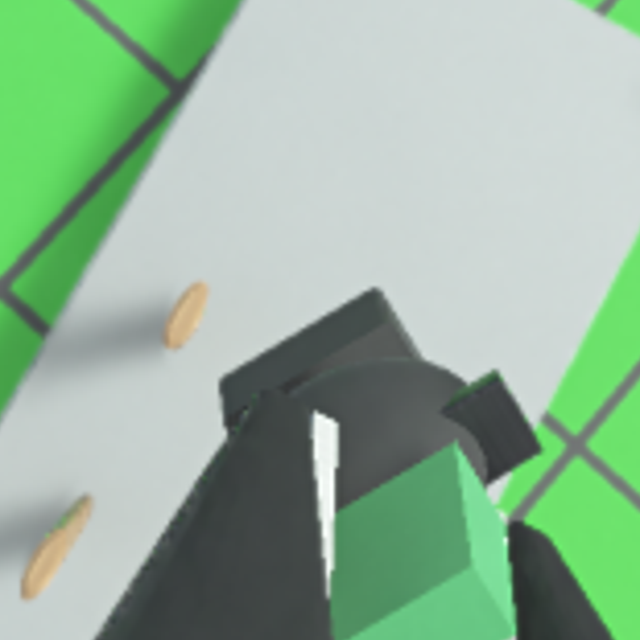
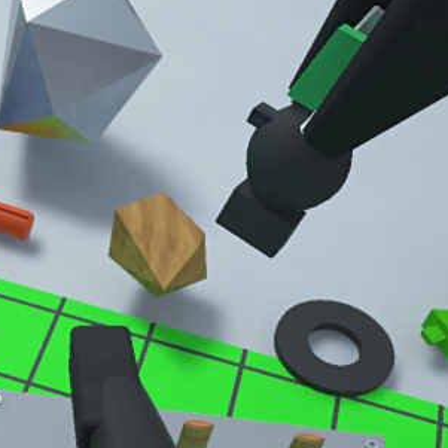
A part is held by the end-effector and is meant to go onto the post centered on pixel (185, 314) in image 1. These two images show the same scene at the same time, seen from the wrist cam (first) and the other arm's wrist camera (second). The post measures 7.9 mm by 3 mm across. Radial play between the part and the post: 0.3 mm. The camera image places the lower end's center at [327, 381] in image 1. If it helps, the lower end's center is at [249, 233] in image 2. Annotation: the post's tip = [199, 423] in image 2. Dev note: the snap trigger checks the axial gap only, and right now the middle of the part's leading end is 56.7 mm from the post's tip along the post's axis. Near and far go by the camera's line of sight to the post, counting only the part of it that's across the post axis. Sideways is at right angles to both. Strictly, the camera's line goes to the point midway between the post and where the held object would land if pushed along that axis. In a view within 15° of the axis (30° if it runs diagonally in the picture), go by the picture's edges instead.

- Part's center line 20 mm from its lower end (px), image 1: [354, 481]
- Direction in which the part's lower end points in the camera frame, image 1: [-0.11, -0.14, 0.98]
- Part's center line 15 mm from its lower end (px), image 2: [285, 178]
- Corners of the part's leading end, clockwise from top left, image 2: [213, 222], [229, 208], [285, 244], [271, 260]
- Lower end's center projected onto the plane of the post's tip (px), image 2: [198, 382]
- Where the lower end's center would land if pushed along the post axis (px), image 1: [296, 375]

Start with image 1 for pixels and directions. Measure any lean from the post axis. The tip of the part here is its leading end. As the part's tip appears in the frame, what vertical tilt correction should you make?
Tip tilted down

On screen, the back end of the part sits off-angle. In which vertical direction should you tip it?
Up

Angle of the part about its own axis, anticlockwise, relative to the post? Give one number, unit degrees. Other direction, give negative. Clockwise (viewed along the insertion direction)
-29.0

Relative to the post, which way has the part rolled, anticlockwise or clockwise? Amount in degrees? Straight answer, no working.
29.0° clockwise

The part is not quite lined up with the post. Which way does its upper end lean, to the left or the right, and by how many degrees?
To the right, 2.3°

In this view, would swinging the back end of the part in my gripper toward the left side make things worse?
No

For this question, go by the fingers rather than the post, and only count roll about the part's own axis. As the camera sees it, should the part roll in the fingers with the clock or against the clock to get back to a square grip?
against the clock

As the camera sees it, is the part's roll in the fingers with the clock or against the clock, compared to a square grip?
with the clock

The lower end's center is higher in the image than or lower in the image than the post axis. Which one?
Lower

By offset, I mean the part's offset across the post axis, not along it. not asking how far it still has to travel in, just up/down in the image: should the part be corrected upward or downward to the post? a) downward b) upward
b
